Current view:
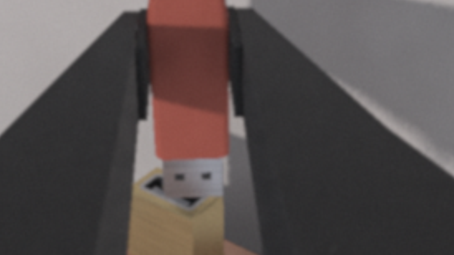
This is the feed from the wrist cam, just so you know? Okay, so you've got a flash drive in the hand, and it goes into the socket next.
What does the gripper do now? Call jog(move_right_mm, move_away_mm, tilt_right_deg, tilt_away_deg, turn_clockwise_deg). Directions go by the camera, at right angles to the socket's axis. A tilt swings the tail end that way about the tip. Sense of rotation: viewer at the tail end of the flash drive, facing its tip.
jog(-4.2, 4.2, 0, 7, 39)
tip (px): (193, 190)
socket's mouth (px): (173, 191)
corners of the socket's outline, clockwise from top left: (142, 186), (158, 175), (204, 195), (189, 208)
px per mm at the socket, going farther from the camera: 2.9
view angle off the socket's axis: 54.3°
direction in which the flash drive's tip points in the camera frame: [0.03, 0.86, 0.51]
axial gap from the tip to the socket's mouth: 3.1 mm
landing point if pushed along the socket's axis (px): (194, 202)
